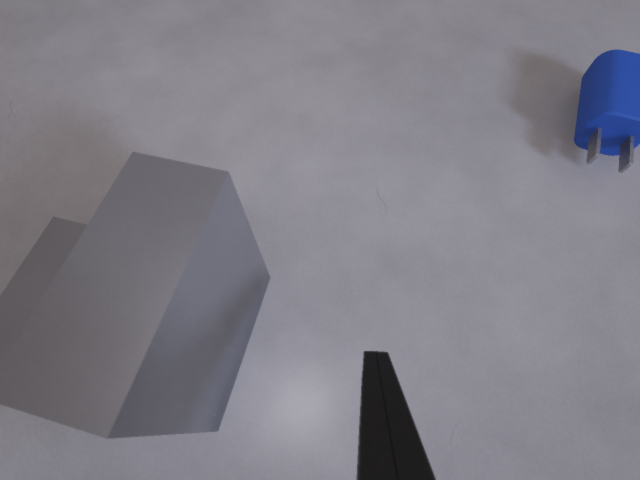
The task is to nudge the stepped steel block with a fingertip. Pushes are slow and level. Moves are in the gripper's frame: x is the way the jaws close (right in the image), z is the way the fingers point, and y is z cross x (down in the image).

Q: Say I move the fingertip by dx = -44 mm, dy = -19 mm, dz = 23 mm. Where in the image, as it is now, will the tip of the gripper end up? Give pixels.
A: [221, 250]

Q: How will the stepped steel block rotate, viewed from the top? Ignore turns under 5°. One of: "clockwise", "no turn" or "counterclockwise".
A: counterclockwise
